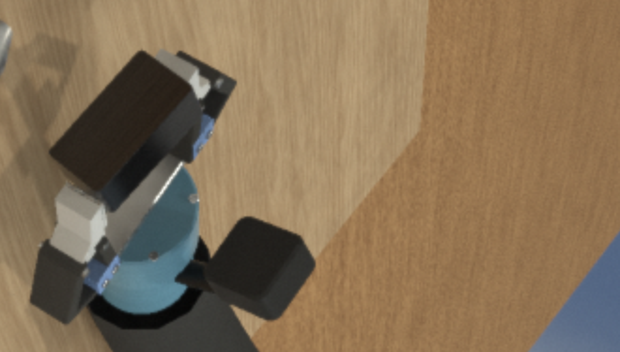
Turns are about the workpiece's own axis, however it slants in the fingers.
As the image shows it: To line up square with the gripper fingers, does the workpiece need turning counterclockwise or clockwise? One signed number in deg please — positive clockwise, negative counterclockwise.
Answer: -10

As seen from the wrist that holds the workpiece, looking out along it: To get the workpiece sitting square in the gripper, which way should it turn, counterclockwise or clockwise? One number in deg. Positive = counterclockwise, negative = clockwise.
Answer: -10
